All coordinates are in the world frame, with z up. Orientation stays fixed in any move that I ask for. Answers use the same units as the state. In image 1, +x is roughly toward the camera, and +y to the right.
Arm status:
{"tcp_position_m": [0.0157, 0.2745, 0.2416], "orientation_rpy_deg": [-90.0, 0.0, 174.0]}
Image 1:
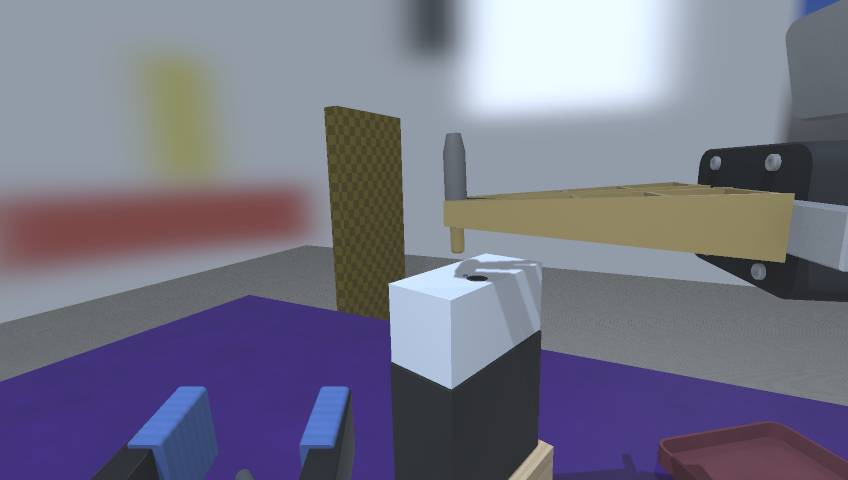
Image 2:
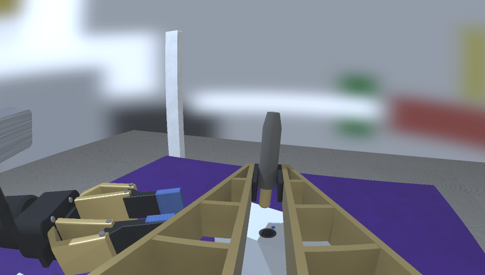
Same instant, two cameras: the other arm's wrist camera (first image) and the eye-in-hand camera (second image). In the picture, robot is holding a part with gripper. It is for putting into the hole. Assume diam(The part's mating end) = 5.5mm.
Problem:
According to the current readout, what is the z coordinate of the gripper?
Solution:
0.2416
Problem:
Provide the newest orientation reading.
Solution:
[-90.0, 0.0, 174.0]
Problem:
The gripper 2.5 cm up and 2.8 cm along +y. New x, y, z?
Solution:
[0.0157, 0.3025, 0.2666]
